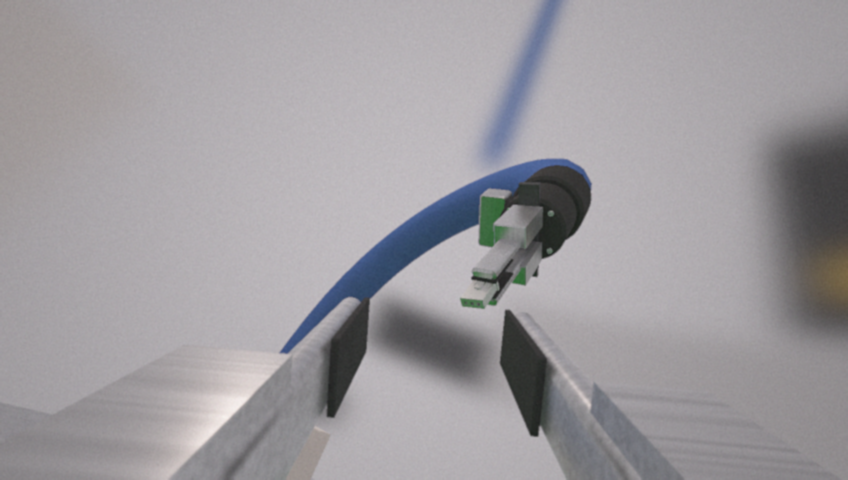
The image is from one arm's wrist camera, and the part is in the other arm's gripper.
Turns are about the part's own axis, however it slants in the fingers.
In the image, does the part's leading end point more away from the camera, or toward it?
Toward
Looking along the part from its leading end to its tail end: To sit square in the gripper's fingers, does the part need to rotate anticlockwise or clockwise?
Clockwise
